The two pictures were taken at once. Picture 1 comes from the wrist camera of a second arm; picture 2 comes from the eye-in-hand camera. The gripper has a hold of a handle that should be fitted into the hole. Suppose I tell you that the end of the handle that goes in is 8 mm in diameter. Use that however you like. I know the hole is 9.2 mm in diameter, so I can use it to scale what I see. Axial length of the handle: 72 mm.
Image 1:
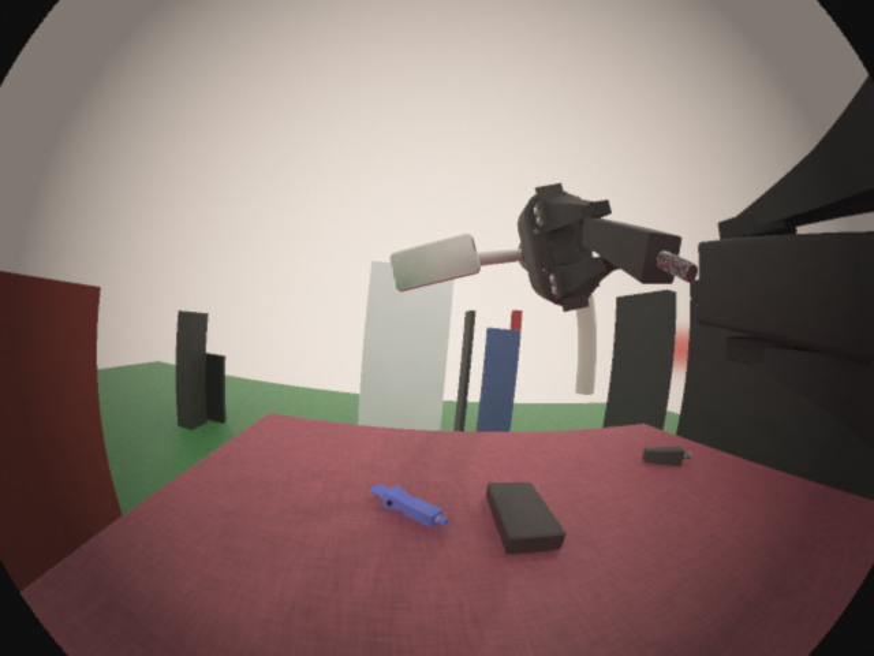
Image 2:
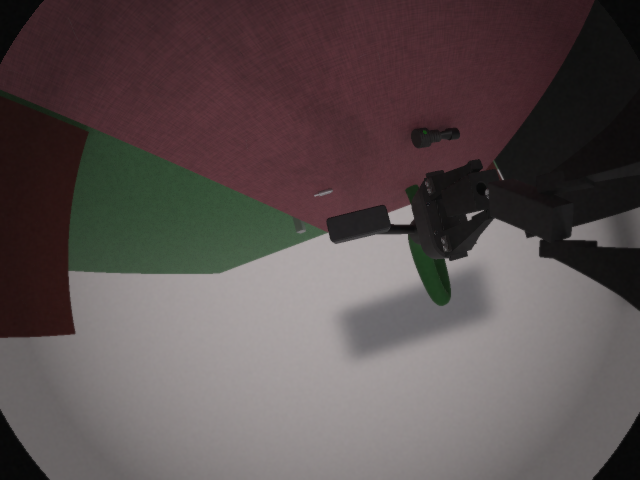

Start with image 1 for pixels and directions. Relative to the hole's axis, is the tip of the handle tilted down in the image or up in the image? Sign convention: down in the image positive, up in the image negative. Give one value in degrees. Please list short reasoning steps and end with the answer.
Tip at [692, 273]
50 mm back along its center line: [618, 240]
If it were straight, that would be at [621, 273]
The difference has a component of 32.3 px up in the image
At about 2.0 px/mm, that's 32.3 / 2.0 = 16.2 mm
Its back end leans asin(16.2 / 50) = 19° that way, so its tip points down in the image
Final answer: 19
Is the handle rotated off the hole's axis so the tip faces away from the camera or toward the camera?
away
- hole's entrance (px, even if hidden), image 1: [712, 288]
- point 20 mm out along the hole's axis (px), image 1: [676, 286]
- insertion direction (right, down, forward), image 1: [0.03, 0.13, -0.99]
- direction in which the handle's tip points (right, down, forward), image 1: [0.10, 0.44, -0.89]
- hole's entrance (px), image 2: [482, 188]
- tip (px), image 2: [489, 192]
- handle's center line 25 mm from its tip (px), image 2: [509, 200]
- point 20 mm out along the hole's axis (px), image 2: [495, 182]
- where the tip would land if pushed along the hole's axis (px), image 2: [482, 195]
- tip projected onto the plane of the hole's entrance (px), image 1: [711, 273]
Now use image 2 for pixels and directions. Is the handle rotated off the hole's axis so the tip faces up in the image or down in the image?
up
